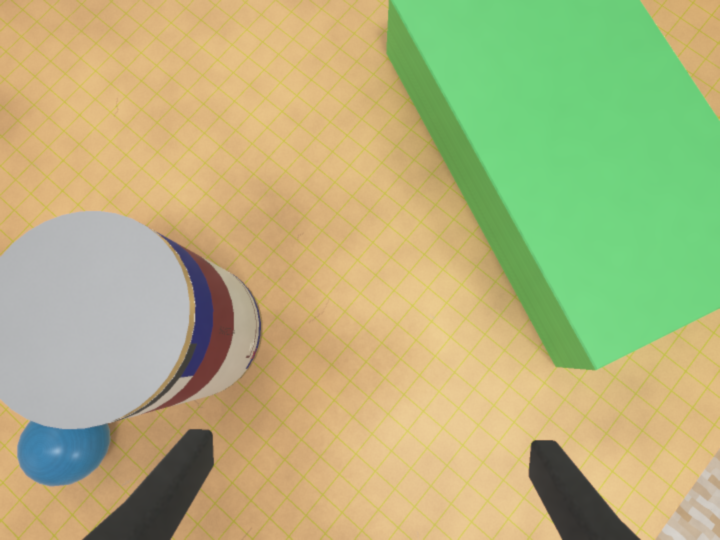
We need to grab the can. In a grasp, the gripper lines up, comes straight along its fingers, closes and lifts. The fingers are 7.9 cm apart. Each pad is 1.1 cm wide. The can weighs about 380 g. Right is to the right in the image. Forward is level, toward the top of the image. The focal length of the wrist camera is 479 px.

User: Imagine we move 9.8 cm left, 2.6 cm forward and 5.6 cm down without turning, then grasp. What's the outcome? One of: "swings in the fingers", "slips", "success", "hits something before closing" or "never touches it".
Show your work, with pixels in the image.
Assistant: Open fingertips: (10, 347) and (215, 352)
Their height above the table: 8.9 cm
Way in: clear.
The fingers overlap it by 2.5 cm from their tips.
Width at the pads: 7.1 cm
Once gripped, the pads press on it about 10° from head-on.
Weight: about 380 g
Center of mass: (154, 324)
The pads can hold that.
Answer: success

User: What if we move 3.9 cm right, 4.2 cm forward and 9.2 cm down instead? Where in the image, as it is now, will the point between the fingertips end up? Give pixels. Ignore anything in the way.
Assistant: (456, 314)

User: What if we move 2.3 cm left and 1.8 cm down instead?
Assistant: (289, 440)

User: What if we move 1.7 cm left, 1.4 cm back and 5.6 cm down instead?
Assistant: (322, 461)

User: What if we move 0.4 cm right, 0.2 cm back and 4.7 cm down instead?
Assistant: (383, 430)
